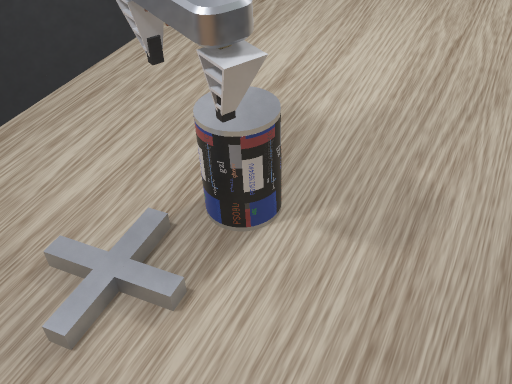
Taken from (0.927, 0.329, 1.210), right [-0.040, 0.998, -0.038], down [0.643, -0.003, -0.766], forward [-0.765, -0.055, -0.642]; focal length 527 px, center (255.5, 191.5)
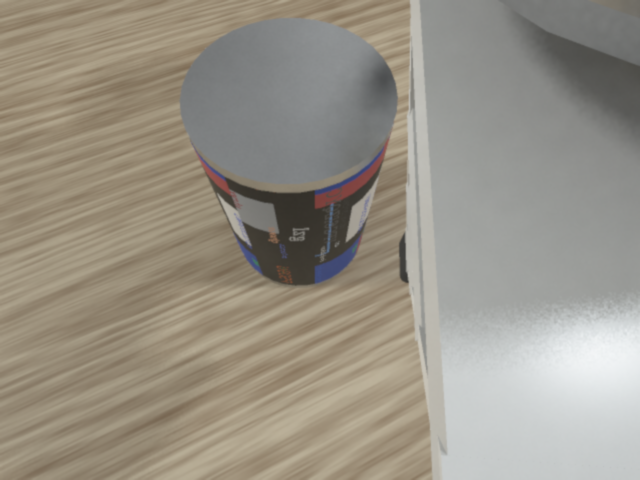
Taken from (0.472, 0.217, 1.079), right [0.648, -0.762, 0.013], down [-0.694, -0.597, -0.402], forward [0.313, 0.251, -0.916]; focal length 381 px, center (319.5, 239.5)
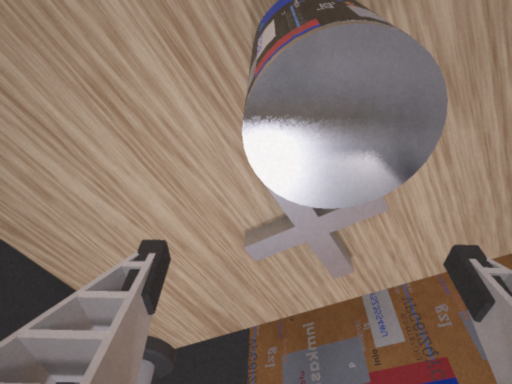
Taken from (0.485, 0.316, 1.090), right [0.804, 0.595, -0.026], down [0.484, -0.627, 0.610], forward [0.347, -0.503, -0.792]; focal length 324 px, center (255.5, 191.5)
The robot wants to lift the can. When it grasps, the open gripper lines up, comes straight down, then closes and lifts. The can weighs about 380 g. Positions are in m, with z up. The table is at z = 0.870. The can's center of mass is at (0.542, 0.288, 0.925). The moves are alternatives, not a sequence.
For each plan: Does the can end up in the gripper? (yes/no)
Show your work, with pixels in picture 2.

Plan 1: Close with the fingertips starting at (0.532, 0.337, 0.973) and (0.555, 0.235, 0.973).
Open fingertips: (177, 55) and (435, 163)
Their height above the table: 0.103 m
Way in: clear.
The fingers overlap it by 0.007 m from their tips.
Width at the pads: 0.073 m
Once gripped, the pads press on it head-on.
Weight: about 380 g
Center of mass: (296, 179), 0.002 m horizontally from the middle of where it's gripped
The pads can hold that.
Answer: yes

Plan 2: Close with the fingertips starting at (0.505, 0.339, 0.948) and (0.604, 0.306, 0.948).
Open fingertips: (144, 138) and (353, 48)
Their height above the table: 0.078 m
Way in: clear.
The fingers overlap it by 0.032 m from their tips.
They meet a corner or a slope.
That's too steep for friction to hold.
Answer: no

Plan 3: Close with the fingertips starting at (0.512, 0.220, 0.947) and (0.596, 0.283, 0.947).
Open fingertips: (381, 307) and (381, 83)
Their height above the table: 0.077 m
Way in: clear.
The fingers overlap it by 0.033 m from their tips.
They meet a corner or a slope.
That's too steep for friction to hold.
Answer: no
